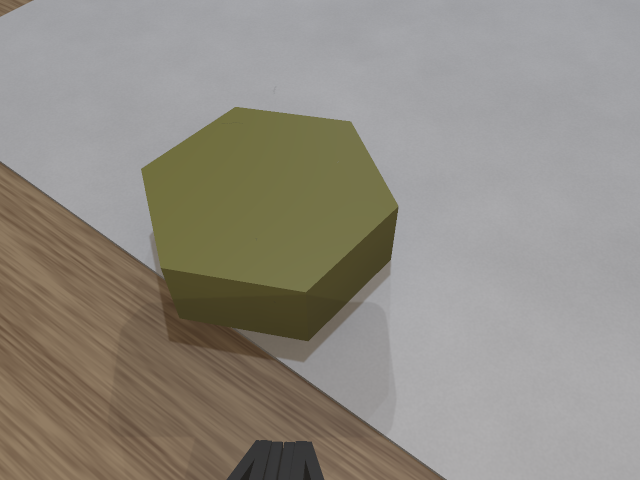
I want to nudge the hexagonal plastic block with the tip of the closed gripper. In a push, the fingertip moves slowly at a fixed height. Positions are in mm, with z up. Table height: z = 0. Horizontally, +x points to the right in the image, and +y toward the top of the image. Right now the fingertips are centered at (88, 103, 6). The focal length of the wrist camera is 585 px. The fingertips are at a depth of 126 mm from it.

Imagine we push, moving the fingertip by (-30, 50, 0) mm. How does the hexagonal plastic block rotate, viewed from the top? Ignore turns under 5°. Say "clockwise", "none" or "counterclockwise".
clockwise

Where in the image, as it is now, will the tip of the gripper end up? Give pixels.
(179, 270)
